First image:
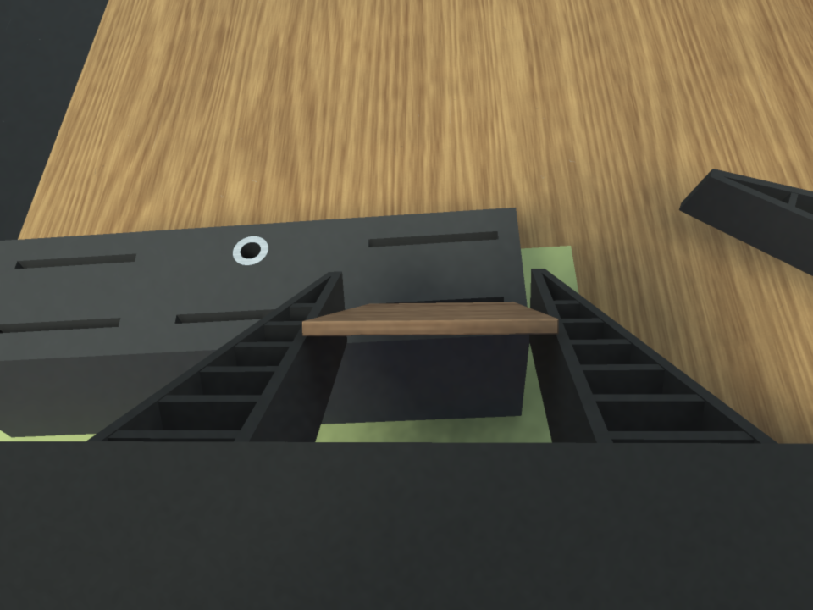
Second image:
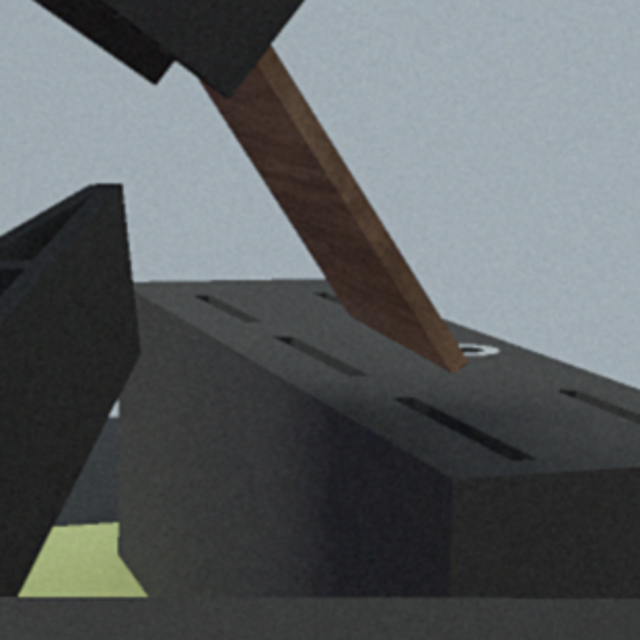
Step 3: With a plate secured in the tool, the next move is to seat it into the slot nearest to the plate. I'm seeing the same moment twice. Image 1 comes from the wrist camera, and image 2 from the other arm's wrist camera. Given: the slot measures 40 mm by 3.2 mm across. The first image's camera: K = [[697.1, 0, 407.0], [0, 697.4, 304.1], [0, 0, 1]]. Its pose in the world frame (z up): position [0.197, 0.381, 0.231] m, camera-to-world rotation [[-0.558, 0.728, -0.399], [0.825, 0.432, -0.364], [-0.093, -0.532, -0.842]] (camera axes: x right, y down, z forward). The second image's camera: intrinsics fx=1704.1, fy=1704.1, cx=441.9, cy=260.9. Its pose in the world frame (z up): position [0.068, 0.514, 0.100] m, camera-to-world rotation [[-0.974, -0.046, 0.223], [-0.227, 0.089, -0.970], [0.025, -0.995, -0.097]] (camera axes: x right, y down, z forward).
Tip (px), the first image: (441, 307)
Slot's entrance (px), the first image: (434, 305)
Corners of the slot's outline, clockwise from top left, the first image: (366, 304), (503, 296), (504, 305), (366, 313)
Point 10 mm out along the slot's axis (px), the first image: (432, 285)
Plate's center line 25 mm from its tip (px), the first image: (438, 311)
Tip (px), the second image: (405, 338)
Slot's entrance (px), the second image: (458, 426)
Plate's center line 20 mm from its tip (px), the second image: (316, 198)
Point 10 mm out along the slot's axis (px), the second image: (460, 344)
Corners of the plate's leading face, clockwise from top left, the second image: (350, 317), (365, 307), (469, 363), (453, 375)
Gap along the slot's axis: 11.3 mm
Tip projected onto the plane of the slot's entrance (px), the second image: (402, 432)
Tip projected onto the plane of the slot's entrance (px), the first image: (443, 328)
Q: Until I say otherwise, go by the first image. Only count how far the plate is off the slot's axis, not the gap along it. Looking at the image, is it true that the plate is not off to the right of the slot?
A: No
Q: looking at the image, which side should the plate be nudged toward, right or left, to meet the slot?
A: left
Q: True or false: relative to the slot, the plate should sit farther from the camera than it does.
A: True
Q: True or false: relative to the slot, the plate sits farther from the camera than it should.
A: False
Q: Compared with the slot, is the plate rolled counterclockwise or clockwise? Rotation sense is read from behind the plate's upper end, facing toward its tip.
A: Clockwise
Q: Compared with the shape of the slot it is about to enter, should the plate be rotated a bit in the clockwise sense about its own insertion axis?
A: No
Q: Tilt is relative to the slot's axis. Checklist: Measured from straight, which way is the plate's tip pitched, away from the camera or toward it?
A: The tip is pitched 34° away from the camera.
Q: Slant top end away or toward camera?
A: away
